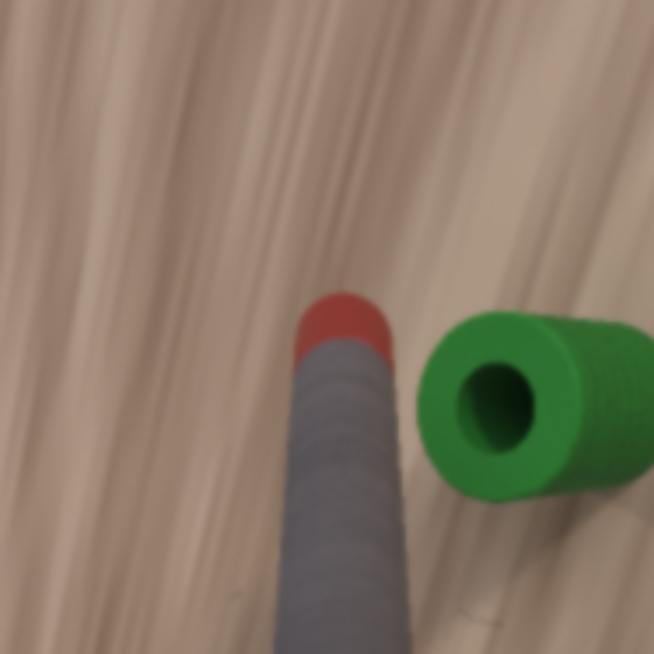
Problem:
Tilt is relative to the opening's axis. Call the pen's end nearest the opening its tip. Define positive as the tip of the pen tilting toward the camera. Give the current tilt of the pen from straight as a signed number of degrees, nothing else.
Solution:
-29
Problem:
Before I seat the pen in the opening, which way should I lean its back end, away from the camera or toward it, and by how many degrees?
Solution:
Away from the camera, by 29 degrees.
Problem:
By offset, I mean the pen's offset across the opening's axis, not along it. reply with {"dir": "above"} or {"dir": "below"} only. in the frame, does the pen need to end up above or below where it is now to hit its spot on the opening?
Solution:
{"dir": "below"}
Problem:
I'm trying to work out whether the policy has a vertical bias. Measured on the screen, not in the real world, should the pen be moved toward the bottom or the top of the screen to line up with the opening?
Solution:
Bottom
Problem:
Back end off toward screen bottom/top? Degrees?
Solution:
Toward screen bottom, 19°
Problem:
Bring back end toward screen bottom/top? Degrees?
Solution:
Toward screen top, 19°
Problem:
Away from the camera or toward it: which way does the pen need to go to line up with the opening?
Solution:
toward
